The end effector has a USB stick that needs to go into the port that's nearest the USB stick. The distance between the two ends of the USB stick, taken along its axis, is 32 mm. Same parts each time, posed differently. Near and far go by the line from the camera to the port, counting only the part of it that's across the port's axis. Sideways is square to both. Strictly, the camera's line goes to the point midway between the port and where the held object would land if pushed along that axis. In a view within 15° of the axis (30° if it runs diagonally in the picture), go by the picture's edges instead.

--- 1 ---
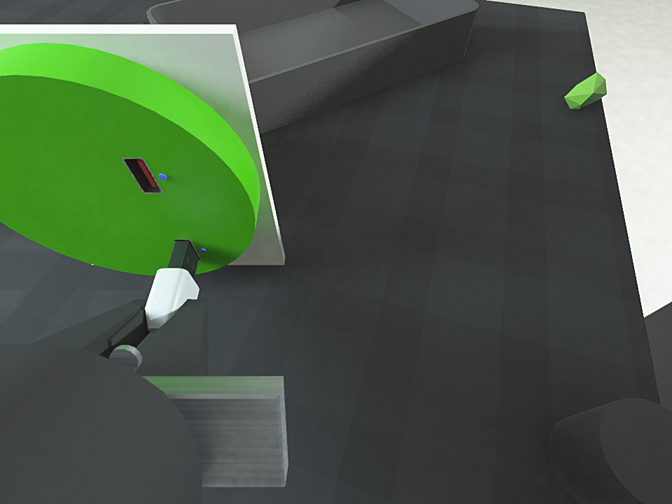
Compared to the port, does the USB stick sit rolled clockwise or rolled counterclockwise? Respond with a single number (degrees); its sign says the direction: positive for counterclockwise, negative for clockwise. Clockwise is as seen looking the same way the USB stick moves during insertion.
0
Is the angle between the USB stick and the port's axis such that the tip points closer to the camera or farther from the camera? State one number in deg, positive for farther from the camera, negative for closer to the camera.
0
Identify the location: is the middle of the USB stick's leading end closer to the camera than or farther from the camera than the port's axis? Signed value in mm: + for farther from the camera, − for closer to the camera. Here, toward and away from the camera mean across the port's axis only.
0.0
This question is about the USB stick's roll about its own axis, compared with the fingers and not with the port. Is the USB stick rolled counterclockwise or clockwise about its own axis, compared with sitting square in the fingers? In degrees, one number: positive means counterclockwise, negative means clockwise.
0
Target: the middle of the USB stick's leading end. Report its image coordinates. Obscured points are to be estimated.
(187, 250)
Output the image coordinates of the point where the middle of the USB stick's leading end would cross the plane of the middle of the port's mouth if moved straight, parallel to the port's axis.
(187, 250)

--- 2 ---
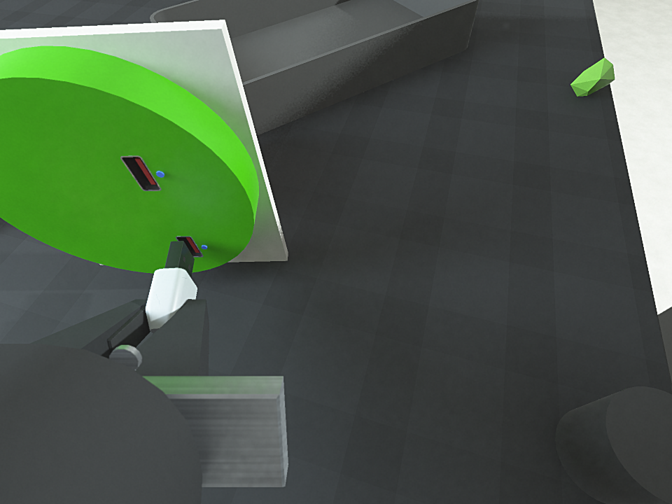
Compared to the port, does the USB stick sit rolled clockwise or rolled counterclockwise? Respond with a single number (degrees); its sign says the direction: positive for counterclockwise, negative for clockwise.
-2
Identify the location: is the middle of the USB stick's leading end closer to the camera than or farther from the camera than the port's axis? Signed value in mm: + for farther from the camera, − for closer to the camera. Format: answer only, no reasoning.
-0.3
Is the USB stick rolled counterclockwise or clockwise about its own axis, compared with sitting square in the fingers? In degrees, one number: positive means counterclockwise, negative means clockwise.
0
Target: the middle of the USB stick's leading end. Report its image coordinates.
(183, 250)
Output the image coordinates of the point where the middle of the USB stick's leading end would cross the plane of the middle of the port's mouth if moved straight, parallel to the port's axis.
(184, 245)

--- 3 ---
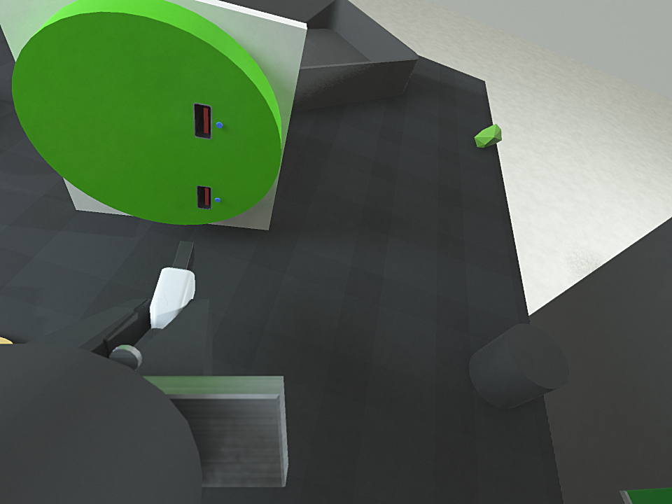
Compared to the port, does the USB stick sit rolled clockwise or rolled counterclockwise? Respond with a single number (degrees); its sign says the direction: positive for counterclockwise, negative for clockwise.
-2
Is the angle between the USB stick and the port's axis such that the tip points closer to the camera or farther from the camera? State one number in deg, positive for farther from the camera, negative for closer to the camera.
-5
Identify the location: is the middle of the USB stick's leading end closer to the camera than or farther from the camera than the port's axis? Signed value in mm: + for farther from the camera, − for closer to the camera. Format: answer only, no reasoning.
-1.3
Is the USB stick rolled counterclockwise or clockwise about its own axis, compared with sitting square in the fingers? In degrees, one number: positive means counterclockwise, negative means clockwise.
-17
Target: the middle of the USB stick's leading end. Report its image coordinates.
(187, 250)
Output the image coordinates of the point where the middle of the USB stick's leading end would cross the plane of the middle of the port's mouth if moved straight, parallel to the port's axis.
(198, 194)

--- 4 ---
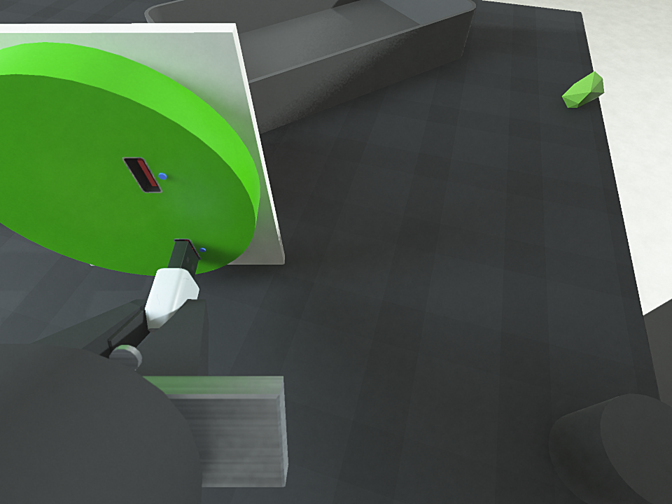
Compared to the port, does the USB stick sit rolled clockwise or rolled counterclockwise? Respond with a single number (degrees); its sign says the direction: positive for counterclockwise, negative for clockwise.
0
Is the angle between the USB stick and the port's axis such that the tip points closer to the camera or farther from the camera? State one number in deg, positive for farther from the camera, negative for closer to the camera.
0
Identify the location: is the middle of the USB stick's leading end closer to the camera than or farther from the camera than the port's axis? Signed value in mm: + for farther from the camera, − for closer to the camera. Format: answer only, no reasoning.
0.1
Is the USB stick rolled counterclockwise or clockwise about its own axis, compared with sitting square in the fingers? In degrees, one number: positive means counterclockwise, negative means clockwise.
0
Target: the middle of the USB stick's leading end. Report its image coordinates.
(187, 250)
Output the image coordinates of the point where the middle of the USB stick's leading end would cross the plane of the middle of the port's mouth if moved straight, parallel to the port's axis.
(187, 249)

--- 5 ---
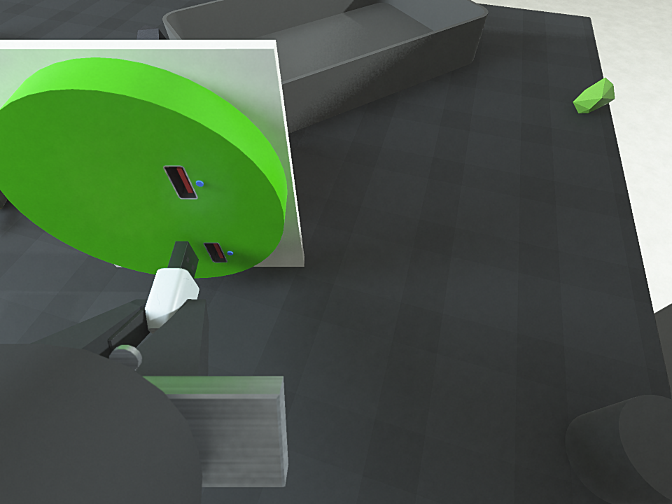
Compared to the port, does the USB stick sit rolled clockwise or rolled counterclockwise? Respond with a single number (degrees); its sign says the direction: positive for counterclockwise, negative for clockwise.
0
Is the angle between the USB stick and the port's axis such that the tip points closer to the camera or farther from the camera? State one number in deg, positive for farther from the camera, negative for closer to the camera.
0
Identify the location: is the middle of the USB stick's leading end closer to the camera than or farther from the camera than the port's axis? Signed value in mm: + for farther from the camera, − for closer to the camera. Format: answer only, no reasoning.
-0.2
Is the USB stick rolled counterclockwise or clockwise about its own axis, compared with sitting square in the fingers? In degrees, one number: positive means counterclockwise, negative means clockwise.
0
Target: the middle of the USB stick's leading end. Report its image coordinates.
(187, 250)
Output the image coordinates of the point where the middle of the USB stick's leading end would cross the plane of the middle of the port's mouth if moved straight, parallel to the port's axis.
(188, 246)

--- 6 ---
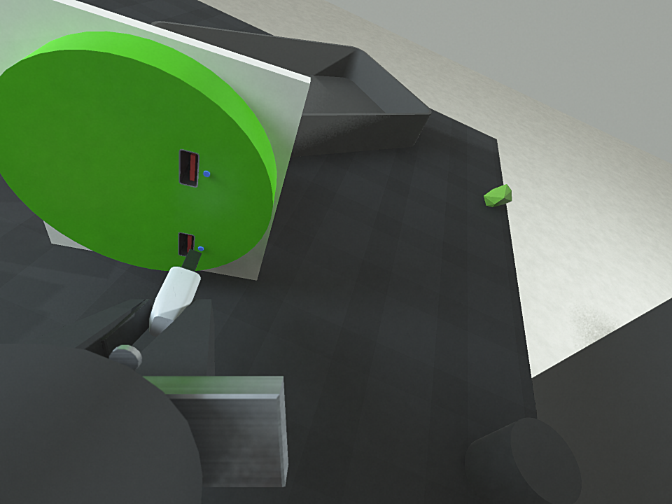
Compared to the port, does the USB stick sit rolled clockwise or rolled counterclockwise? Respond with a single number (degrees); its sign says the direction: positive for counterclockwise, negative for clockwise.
-10
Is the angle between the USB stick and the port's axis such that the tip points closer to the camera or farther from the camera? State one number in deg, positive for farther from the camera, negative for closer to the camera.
9
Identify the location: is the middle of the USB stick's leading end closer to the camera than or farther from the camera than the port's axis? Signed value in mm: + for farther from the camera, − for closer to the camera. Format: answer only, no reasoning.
1.4
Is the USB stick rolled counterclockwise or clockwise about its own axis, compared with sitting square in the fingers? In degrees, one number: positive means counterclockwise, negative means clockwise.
-28
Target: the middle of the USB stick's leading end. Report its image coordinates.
(191, 261)
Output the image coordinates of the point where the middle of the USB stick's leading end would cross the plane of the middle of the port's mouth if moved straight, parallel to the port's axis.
(195, 250)

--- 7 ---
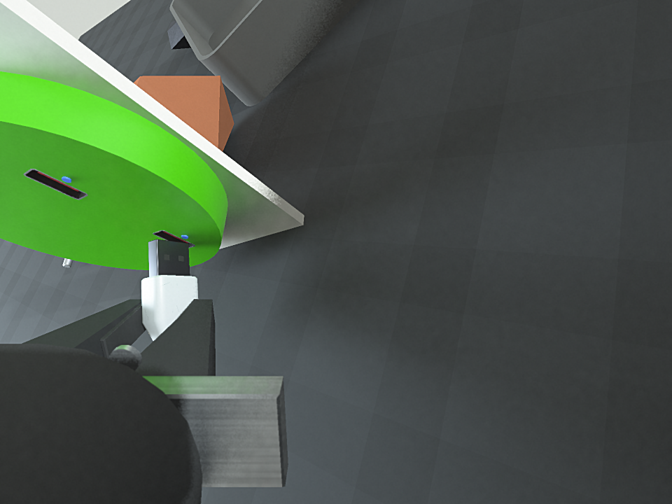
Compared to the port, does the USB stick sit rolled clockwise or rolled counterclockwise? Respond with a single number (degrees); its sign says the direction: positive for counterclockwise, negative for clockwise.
0
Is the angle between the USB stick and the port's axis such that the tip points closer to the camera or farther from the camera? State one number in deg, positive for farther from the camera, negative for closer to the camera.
-9
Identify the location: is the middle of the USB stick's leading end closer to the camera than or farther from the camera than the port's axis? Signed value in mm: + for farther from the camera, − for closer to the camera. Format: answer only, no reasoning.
-1.2
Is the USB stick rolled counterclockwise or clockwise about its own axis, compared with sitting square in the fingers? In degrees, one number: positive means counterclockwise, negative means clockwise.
30
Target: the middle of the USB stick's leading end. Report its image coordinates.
(169, 242)
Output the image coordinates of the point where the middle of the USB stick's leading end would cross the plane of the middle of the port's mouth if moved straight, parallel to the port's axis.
(170, 237)

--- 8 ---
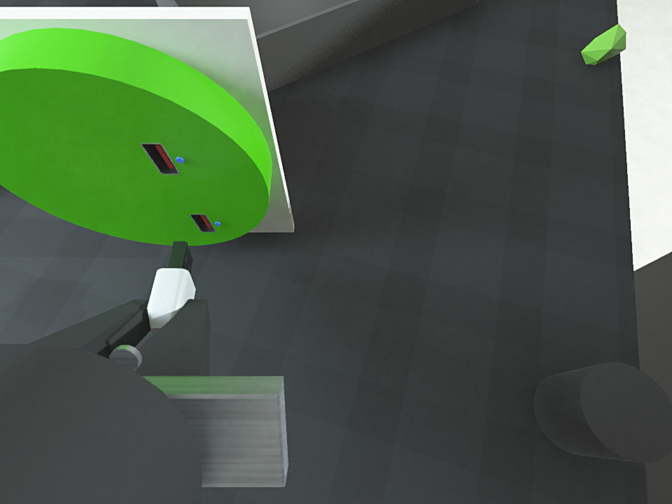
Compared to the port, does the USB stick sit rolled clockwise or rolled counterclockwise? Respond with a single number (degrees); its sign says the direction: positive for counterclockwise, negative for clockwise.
-8
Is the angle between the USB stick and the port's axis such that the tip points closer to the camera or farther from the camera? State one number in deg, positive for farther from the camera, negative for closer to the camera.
9
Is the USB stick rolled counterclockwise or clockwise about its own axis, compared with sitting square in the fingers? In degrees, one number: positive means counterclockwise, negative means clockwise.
-8
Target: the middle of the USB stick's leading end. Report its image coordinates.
(183, 250)
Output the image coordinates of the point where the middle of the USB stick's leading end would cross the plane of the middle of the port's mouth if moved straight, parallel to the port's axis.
(189, 223)
